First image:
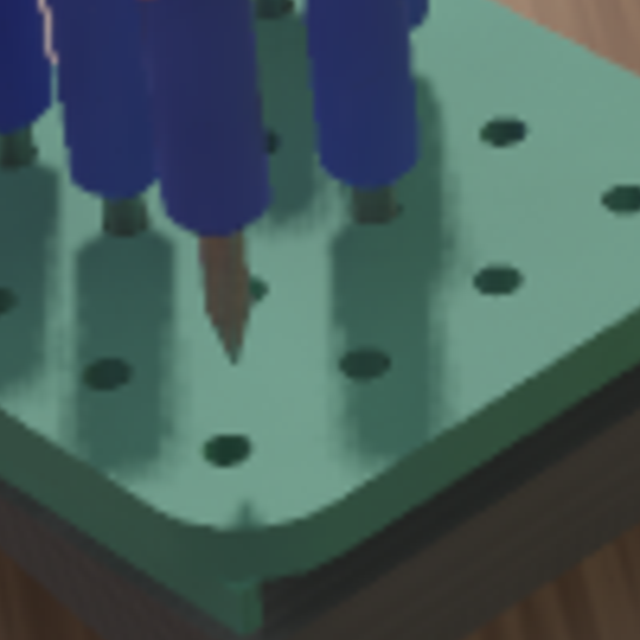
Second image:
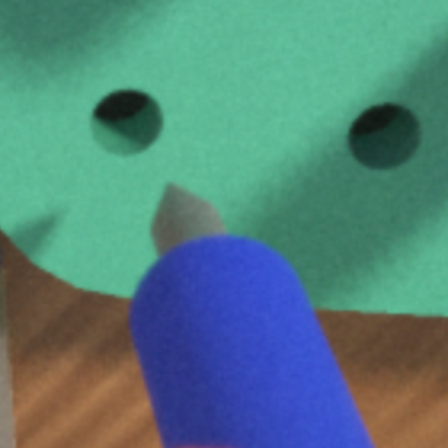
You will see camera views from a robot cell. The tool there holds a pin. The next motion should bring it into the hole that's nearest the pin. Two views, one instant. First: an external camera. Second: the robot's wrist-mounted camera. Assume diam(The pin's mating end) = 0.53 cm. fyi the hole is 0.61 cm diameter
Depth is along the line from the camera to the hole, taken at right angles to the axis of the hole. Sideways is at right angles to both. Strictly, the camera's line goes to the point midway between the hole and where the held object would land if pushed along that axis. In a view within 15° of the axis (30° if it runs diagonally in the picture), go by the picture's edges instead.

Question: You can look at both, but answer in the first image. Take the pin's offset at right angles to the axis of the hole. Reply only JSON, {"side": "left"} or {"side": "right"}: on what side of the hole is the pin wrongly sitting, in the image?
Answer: {"side": "right"}
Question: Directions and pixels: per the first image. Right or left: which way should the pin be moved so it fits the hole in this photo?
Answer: left
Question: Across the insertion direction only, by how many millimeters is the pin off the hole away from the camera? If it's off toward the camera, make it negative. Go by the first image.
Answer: +0.9 mm
